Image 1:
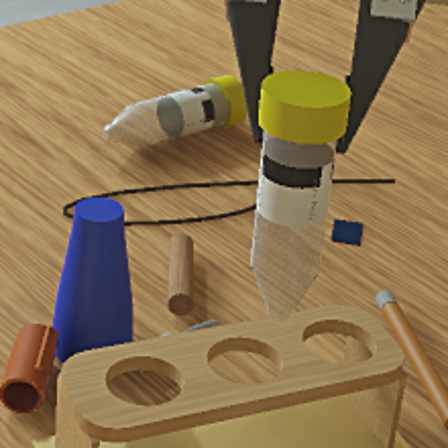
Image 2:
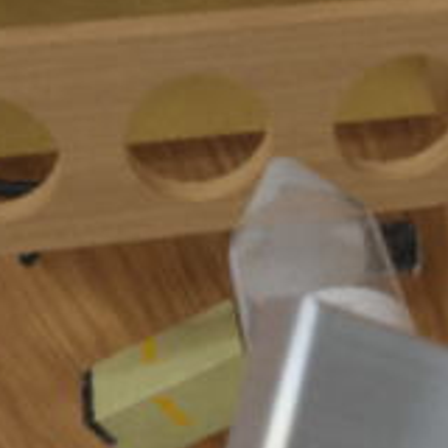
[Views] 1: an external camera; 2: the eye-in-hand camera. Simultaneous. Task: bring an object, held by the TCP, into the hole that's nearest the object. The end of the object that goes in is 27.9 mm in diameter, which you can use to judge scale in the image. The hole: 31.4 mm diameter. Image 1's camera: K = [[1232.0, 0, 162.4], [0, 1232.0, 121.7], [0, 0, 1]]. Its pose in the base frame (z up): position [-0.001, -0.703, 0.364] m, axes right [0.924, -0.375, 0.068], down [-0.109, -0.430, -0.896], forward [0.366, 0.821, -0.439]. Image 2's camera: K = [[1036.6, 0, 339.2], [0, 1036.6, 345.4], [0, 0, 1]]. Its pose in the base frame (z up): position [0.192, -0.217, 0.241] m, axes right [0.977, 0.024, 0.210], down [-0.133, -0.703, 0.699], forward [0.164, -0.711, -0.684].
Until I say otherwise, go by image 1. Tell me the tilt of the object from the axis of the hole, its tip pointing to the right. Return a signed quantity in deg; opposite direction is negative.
1
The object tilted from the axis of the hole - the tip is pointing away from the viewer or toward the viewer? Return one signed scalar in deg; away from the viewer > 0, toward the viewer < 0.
0
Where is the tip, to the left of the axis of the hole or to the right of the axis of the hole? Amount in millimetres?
right, 12 mm
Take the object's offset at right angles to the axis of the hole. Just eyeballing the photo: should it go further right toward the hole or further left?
It should go further left.
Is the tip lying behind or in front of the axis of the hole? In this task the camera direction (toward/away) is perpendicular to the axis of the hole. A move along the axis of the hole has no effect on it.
behind
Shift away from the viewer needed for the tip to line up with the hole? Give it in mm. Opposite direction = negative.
-10
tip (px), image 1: [279, 316]
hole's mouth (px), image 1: [245, 360]
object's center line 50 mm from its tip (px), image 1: [291, 211]
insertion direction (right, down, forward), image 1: [-0.07, 0.90, 0.44]
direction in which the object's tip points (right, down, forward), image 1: [-0.06, 0.90, 0.44]
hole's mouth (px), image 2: [199, 140]
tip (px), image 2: [283, 171]
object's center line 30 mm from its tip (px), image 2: [310, 268]
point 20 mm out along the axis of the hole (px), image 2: [211, 198]
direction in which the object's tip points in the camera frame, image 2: [-0.20, -0.70, 0.69]
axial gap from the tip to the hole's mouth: 17 mm
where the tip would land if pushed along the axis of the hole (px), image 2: [269, 124]
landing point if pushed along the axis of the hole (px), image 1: [274, 350]
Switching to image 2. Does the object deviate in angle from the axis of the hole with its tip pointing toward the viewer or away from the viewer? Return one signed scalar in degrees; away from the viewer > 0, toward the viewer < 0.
0
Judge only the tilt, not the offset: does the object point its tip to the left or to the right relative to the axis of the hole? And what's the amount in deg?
0°
